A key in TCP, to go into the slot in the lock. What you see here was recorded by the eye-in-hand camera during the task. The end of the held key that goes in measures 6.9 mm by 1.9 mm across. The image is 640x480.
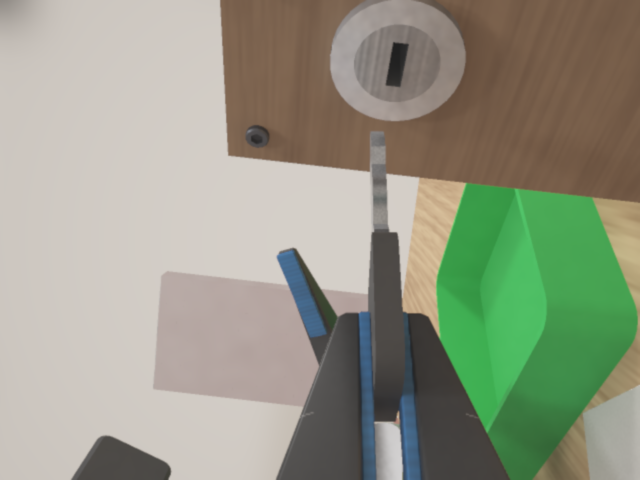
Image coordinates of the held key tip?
(376, 136)
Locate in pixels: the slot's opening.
(396, 65)
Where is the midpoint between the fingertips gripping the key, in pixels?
(382, 322)
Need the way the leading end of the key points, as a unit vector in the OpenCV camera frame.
[0.03, -0.82, 0.57]
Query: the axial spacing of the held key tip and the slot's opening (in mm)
7.8
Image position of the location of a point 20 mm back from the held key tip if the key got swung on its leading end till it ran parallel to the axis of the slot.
(373, 231)
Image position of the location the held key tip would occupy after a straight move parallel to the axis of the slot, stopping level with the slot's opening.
(377, 106)
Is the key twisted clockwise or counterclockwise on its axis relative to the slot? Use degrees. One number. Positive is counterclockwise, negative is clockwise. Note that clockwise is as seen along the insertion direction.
+6.0
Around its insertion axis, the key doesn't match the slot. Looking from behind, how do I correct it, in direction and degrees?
Clockwise by 6.0°
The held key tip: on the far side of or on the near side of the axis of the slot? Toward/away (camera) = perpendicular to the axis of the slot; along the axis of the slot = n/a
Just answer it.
far side
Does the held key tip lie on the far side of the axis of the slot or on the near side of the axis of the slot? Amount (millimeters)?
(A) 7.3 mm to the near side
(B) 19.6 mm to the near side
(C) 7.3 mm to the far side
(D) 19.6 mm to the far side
C
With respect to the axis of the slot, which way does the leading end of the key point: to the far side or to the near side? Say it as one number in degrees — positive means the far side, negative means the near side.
-8.5
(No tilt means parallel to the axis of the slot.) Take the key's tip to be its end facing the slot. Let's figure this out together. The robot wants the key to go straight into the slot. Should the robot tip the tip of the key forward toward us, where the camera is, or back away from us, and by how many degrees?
Back away from us, 8.5 degrees.
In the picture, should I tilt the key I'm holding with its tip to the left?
No
